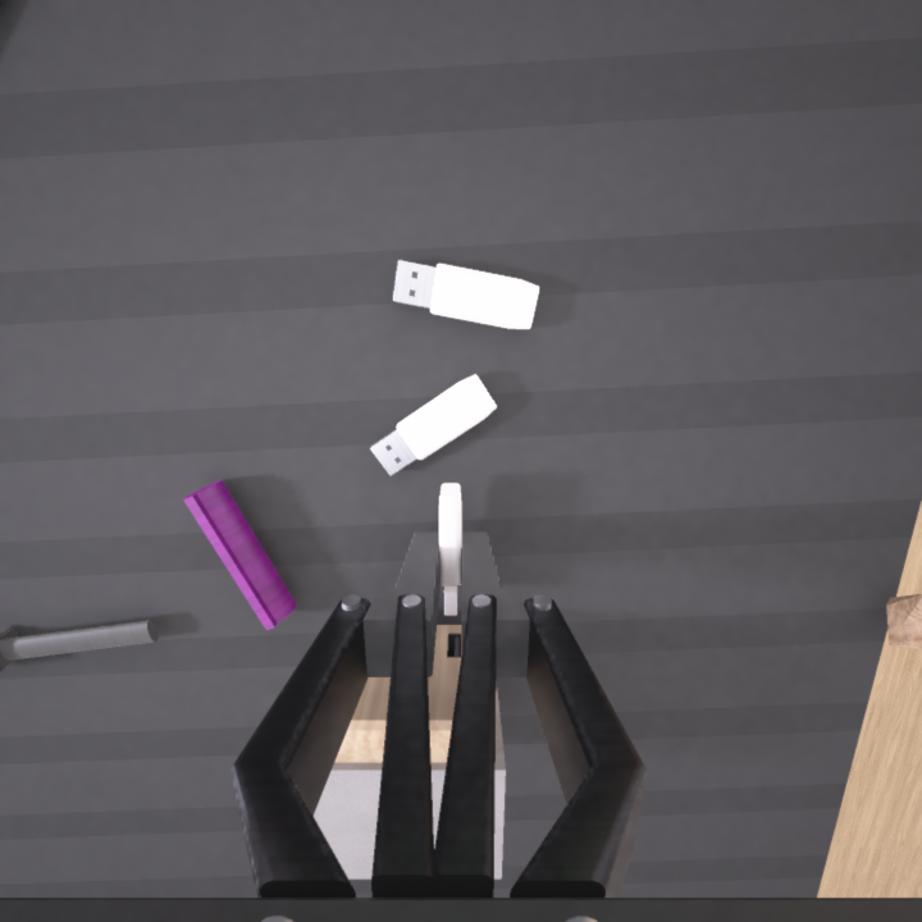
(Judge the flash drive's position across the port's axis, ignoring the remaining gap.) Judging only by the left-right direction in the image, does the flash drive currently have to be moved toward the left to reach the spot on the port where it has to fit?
No

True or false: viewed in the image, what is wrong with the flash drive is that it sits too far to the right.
False

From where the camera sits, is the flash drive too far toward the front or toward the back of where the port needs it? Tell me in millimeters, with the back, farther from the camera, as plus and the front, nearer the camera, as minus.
+8.0 mm

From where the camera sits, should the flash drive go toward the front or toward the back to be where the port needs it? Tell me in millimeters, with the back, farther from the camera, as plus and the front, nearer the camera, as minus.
-8.0 mm

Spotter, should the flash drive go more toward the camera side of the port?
Yes
